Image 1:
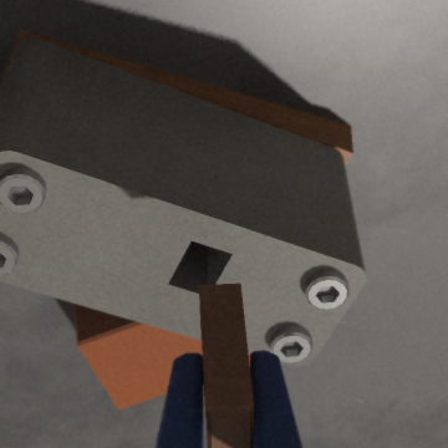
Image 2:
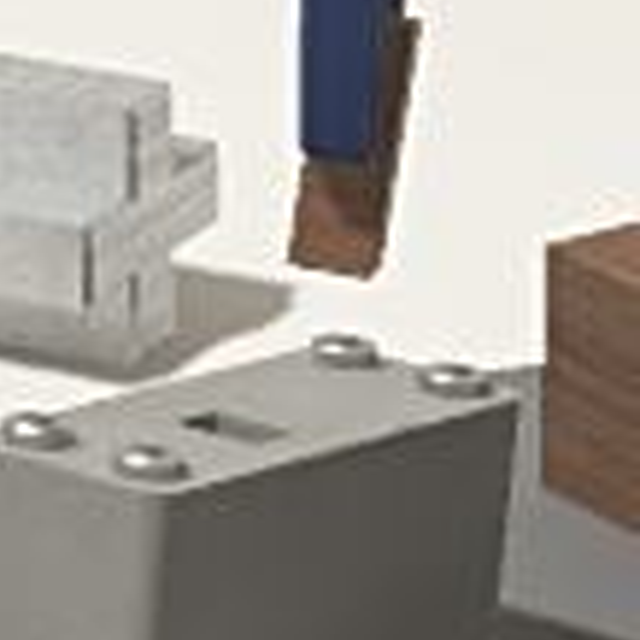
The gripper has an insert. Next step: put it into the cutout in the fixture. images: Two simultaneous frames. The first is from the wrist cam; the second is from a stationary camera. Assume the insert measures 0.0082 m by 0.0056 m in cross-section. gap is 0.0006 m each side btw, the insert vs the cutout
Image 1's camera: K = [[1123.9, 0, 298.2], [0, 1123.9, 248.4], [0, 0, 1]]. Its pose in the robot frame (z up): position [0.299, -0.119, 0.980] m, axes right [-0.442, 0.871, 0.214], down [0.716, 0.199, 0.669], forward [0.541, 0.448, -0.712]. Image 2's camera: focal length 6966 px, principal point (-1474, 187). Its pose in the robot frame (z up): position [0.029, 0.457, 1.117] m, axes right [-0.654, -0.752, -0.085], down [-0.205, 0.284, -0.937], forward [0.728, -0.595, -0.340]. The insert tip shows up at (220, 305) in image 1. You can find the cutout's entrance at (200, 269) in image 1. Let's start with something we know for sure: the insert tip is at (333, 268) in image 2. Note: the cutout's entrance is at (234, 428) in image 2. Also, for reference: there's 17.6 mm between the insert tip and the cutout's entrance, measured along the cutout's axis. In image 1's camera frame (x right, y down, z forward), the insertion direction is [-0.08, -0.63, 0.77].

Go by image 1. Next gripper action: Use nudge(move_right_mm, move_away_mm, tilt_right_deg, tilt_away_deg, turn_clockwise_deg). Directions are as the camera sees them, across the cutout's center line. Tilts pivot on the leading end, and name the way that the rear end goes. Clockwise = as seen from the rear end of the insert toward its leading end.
nudge(-2.8, 8.2, -2, 4, 25)
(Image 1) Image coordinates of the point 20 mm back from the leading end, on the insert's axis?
(228, 407)
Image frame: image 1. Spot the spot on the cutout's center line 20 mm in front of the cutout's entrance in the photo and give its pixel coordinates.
(201, 361)
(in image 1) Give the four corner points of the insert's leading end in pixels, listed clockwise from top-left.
(202, 285), (236, 284), (237, 325), (204, 327)
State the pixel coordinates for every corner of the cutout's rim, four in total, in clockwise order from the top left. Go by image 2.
(172, 422), (215, 411), (296, 433), (254, 445)
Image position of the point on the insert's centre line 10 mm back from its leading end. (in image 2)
(350, 166)
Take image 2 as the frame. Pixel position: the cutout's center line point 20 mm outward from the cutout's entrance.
(253, 225)
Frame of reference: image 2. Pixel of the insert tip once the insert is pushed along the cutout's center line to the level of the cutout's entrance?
(316, 447)
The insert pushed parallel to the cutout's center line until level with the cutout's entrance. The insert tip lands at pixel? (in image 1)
(217, 226)
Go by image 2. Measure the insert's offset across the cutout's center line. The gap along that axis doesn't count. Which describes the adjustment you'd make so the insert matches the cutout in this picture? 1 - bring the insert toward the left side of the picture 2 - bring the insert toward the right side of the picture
1
